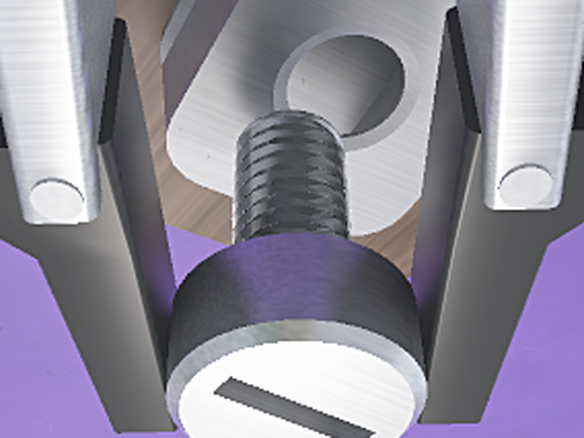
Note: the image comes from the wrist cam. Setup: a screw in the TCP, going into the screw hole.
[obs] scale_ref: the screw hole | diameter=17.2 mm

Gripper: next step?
Tilt the screw's tail end 6 deg right, pivoting on its tip. Shift the screw 9.7 mm right and 2.0 mm closer to the camera. Then guide it straight in.

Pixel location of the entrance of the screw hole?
(347, 92)

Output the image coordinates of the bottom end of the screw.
(289, 152)

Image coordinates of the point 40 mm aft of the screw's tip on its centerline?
(296, 383)

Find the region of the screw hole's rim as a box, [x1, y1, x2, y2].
[287, 38, 406, 141]

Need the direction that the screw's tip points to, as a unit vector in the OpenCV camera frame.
[-0.02, -0.84, 0.54]

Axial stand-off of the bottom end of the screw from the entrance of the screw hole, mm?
7.1 mm

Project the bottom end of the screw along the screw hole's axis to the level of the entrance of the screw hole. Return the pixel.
(283, 119)

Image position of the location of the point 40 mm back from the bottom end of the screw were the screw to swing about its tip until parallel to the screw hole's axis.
(328, 376)

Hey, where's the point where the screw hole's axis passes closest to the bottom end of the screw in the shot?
(354, 125)
